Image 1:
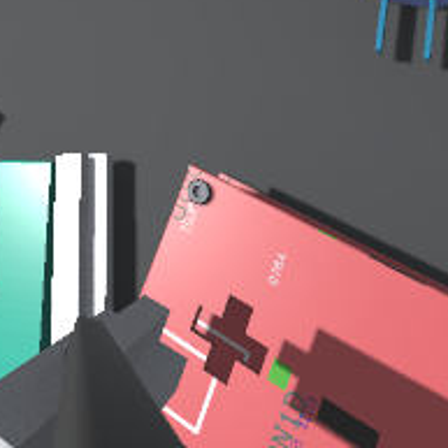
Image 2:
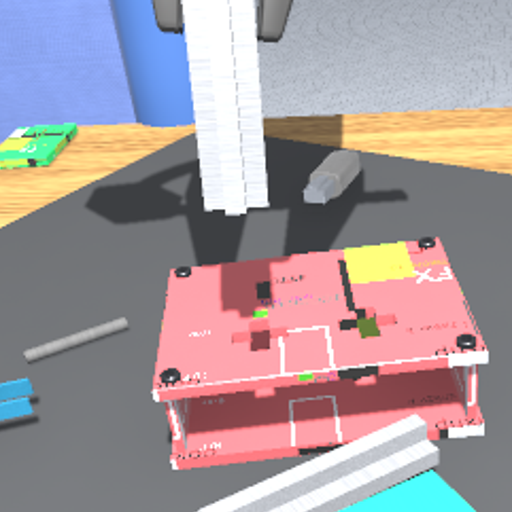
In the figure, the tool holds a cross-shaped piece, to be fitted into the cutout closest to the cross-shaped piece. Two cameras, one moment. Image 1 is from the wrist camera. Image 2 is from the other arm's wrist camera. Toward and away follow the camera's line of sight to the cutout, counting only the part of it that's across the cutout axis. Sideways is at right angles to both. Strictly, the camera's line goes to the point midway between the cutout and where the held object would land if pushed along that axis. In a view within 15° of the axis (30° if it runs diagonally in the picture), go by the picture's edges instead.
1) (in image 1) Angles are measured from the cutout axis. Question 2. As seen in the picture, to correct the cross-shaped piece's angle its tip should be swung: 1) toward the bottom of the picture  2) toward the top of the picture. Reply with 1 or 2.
1
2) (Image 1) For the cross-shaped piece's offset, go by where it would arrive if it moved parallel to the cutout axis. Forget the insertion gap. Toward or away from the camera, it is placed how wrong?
Too far away from the camera
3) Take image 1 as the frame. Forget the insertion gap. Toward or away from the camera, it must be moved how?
Toward the camera
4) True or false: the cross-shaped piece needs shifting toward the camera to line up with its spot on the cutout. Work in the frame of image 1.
True
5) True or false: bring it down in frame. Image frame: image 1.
True
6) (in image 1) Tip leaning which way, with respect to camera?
Away from the camera.
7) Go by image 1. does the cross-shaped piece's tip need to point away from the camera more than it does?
no
